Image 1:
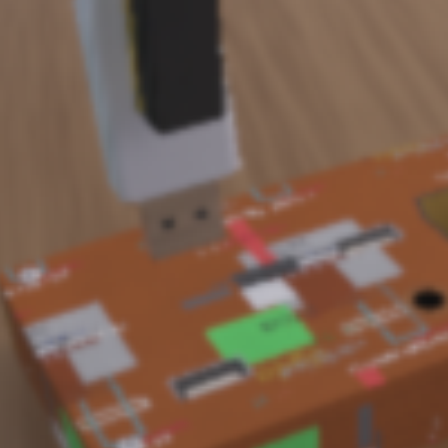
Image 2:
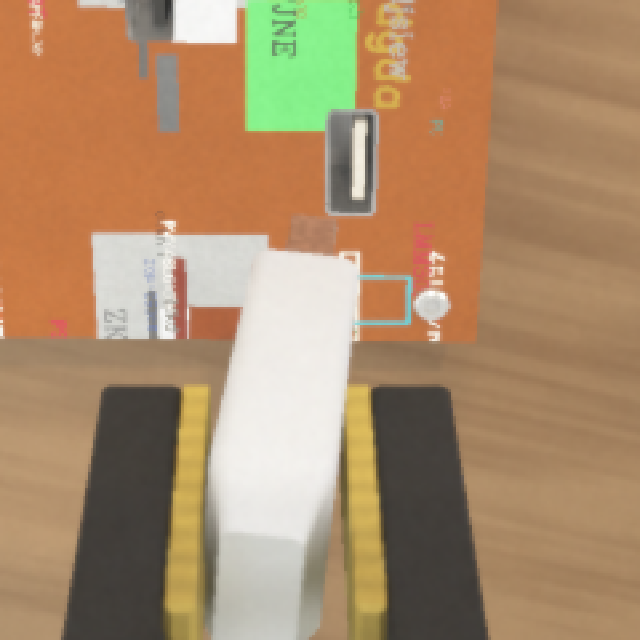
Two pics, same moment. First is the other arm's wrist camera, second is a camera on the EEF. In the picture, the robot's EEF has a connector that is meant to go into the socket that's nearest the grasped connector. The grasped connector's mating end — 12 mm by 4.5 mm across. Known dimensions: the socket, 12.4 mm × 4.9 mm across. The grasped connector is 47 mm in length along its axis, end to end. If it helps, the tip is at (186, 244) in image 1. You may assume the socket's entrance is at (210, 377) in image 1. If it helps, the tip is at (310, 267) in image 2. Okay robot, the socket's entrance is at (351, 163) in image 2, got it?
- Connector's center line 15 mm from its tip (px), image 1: (170, 158)
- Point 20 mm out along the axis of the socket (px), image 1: (198, 278)
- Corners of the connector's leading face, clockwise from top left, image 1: (145, 250), (217, 227), (227, 240), (153, 263)
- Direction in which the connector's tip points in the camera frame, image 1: [0.05, 0.76, 0.65]
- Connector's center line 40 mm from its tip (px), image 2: (267, 532)
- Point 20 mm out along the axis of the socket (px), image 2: (354, 251)
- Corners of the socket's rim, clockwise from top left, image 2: (330, 112), (374, 113), (372, 212), (328, 212)
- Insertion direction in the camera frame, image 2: [0.02, -0.45, 0.89]
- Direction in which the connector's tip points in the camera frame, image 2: [0.10, -0.48, 0.87]
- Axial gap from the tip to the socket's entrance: 23.5 mm
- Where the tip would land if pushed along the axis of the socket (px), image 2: (311, 162)
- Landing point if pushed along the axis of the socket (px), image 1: (200, 362)

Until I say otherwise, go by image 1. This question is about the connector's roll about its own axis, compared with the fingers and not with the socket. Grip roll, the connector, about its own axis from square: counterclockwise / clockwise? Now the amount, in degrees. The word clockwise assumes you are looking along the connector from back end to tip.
Clockwise, 4°

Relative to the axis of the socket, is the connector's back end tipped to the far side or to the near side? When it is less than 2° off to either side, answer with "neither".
Far side

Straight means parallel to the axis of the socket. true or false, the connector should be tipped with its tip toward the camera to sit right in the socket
false

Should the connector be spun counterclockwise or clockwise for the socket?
Counterclockwise

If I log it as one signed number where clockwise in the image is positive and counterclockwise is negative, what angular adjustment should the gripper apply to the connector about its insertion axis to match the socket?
-4°

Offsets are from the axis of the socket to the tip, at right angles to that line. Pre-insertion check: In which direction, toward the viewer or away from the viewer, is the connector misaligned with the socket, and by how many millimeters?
Away from the viewer, 4.3 mm
